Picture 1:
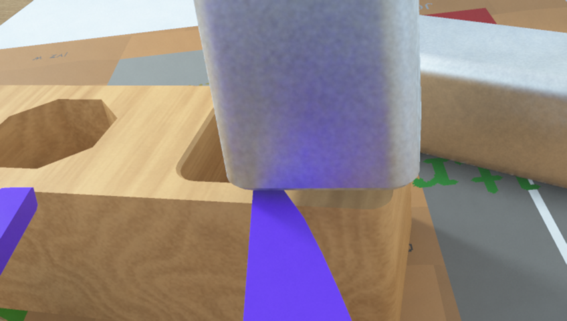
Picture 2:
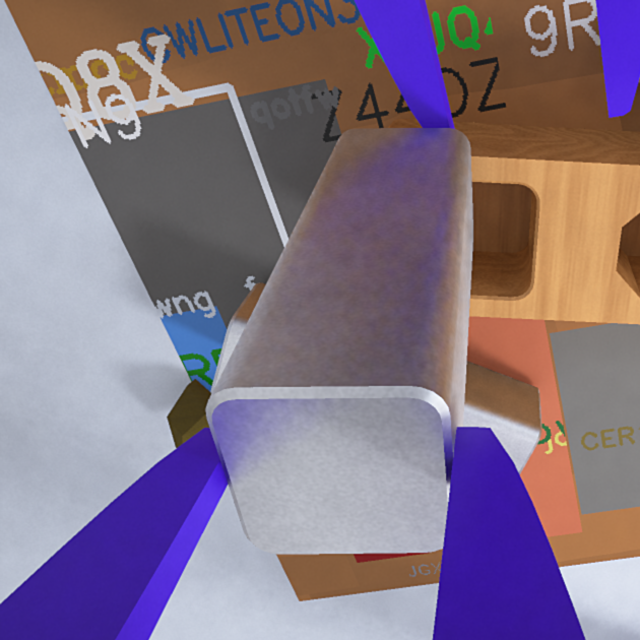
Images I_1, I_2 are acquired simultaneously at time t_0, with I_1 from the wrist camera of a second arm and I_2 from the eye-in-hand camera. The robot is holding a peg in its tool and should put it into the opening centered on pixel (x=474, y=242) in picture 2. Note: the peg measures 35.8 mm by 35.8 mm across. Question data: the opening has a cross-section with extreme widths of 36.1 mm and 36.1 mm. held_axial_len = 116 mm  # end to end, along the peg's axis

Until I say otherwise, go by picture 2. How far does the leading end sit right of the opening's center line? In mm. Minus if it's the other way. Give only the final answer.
-22

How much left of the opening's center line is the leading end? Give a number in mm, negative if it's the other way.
+22

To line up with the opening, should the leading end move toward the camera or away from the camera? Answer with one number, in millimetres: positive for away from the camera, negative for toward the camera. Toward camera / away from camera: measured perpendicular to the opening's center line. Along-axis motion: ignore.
+13

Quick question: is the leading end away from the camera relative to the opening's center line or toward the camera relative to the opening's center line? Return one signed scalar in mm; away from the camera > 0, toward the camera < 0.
-13

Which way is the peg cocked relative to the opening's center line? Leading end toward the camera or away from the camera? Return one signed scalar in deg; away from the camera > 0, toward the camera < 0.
-5

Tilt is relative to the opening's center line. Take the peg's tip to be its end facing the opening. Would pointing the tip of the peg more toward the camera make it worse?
Yes

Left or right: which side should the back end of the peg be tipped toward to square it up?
Left

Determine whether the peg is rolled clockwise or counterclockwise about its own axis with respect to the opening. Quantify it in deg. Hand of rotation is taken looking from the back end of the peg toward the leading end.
3° counterclockwise

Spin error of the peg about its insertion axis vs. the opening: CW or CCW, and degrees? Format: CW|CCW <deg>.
CCW 3
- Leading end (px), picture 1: (330,146)
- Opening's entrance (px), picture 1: (269,136)
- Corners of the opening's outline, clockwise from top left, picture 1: (221,98), (355,99), (330,184), (171,177)
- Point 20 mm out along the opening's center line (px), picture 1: (257,60)
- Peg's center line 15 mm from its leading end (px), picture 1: (323,76)
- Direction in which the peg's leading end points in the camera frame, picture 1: [0.12, 0.87, 0.48]
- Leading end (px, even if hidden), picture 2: (408,191)
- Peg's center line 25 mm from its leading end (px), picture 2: (399,230)
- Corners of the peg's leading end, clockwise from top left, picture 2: (340,131), (465,130), (470,245), (356,246)
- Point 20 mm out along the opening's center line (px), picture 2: (471,267)
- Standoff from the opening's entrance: 9 mm
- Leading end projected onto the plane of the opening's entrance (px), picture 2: (412,181)
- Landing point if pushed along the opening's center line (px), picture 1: (333,182)
